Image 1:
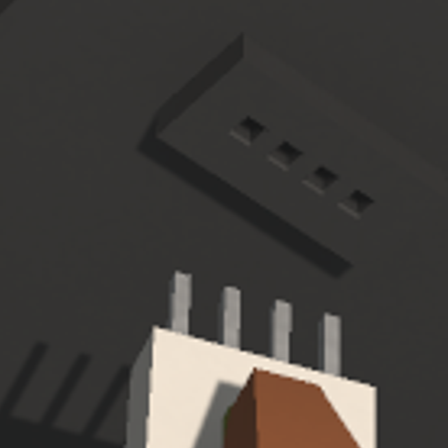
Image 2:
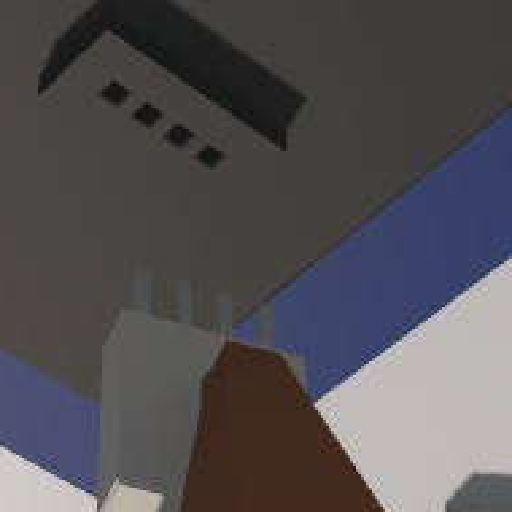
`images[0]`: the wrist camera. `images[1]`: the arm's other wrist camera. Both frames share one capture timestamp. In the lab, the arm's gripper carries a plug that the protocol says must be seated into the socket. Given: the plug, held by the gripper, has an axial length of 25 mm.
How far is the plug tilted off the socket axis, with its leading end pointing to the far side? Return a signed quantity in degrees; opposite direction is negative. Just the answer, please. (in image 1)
-2
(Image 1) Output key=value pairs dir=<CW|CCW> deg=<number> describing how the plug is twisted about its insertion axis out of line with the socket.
dir=CCW deg=20
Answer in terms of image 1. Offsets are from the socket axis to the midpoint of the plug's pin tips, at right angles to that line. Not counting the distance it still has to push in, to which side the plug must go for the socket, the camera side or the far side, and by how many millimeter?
To the far side, 3.2 mm.
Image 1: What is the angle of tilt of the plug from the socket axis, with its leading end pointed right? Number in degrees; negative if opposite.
1
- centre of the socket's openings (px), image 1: (304, 168)
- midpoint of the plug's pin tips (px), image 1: (255, 300)
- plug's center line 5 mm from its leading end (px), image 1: (253, 355)
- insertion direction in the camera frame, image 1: [0.01, -0.71, 0.70]
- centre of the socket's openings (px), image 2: (163, 125)
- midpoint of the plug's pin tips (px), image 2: (203, 291)
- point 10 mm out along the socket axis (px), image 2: (160, 204)
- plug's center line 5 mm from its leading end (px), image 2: (203, 334)
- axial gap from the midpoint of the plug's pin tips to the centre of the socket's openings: 17.0 mm
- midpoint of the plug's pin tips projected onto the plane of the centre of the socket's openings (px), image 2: (205, 153)
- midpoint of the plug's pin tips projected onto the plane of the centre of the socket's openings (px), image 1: (255, 135)
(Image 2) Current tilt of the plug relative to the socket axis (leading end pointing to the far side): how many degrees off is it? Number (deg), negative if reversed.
2
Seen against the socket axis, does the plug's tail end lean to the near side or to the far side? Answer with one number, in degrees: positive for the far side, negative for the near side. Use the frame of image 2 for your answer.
-2
